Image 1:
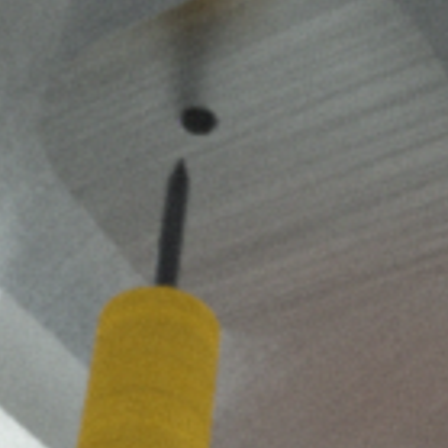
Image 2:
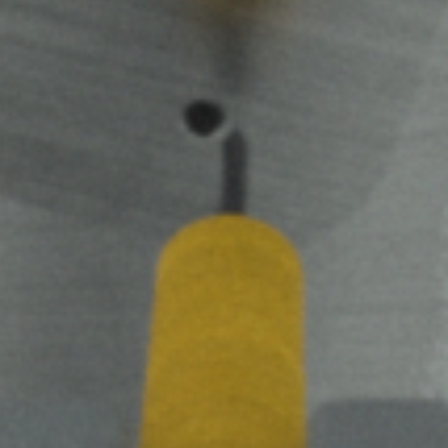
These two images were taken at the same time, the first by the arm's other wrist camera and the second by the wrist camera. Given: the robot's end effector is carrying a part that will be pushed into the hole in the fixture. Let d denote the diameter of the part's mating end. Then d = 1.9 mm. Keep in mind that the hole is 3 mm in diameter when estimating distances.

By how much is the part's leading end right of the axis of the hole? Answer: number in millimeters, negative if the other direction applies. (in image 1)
-1.0
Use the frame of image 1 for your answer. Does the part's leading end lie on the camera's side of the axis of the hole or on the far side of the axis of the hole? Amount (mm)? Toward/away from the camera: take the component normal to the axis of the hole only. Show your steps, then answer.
Image 1: tip at (181, 159), hole at (198, 123)
Image 2: tip at (236, 127), hole at (203, 120)
Let g be the gap along the axis, d the offset away from image 1's camera, and s the offset to the right in image 1
s ≈ -1.0 mm
In image 1 it looks 3.1 mm out along the axis: 0.62 g + 0.78 d + 0.01 s = 3.1
In image 2 it looks 0.4 mm out along the axis: 0.47 g - 0.59 d - 0.65 s = 0.4
Solving: g = 2.2 mm, d = 2.2 mm
Answer: far side, 2.2 mm
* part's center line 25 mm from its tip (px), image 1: (150, 392)
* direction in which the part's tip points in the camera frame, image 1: [0.14, -0.79, 0.59]
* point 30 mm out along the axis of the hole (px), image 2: (184, 369)
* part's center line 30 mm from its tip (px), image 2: (225, 384)
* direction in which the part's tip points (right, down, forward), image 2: [0.02, -0.48, 0.88]
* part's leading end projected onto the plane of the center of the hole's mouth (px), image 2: (237, 113)
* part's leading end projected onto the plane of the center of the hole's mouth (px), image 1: (183, 142)
